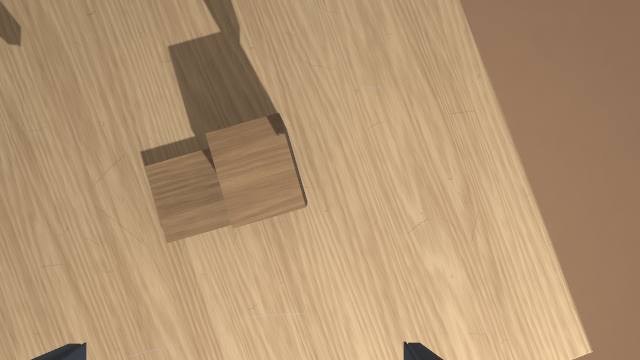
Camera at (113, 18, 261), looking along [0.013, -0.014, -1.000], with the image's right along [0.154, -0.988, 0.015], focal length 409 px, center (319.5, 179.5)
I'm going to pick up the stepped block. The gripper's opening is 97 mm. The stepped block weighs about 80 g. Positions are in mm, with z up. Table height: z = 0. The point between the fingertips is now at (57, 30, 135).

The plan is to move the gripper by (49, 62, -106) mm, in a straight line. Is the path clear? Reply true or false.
false
